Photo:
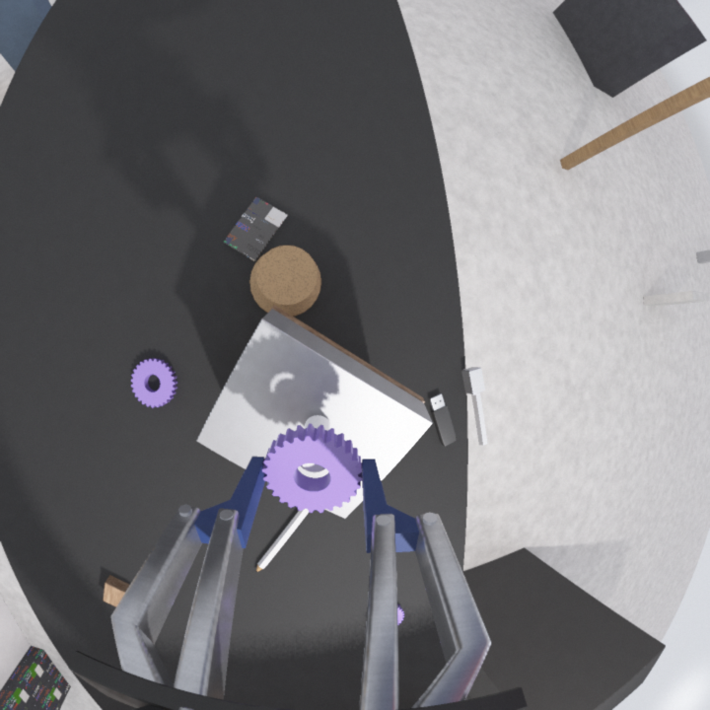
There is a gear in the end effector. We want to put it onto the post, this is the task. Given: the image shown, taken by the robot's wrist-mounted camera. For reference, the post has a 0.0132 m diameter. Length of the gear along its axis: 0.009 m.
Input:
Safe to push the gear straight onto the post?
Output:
Yes. It's lined up and straight, so guide it straight on.
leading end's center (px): (313, 464)
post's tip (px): (313, 463)
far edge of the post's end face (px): (312, 471)
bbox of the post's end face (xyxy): [302, 454, 323, 471]
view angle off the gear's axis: 38°
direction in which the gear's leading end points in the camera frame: [0.00, -0.33, 0.94]
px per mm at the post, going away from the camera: 1.9
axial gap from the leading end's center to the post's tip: 0.03 cm
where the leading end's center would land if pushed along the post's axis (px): (313, 463)
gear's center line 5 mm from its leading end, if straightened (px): (312, 471)
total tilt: 0°
